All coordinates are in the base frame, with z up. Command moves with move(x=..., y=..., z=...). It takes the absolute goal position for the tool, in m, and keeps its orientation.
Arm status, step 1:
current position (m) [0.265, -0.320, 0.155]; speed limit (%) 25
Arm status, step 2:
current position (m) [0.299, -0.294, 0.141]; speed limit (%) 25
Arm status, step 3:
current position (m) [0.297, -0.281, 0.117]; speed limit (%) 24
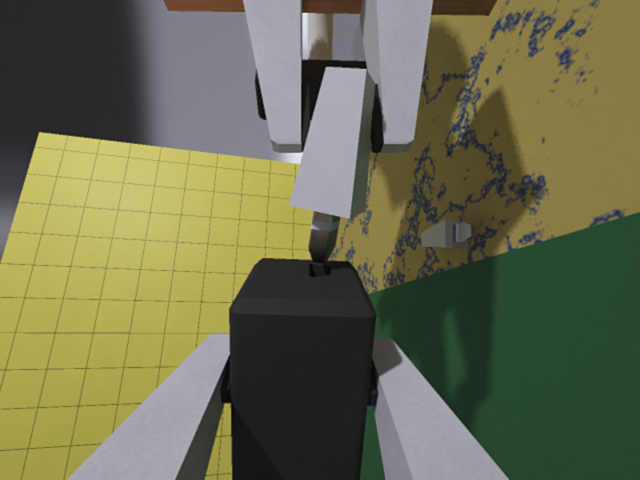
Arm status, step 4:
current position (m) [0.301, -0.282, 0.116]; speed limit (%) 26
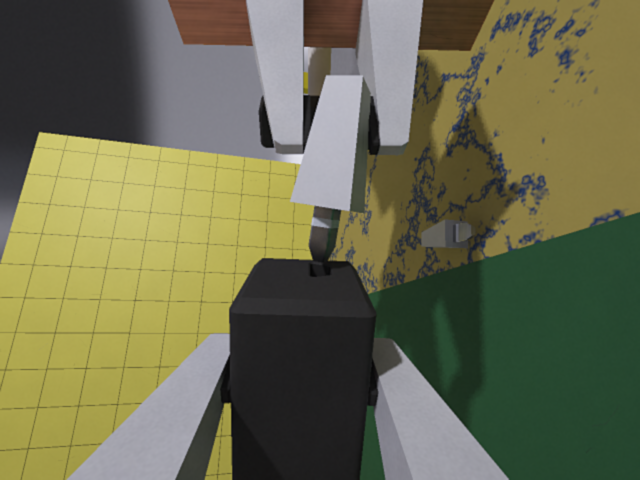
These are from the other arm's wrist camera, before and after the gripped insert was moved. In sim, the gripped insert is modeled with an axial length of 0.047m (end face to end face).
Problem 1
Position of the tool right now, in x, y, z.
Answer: [0.301, -0.282, 0.116]

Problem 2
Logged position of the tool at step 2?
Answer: [0.299, -0.294, 0.141]
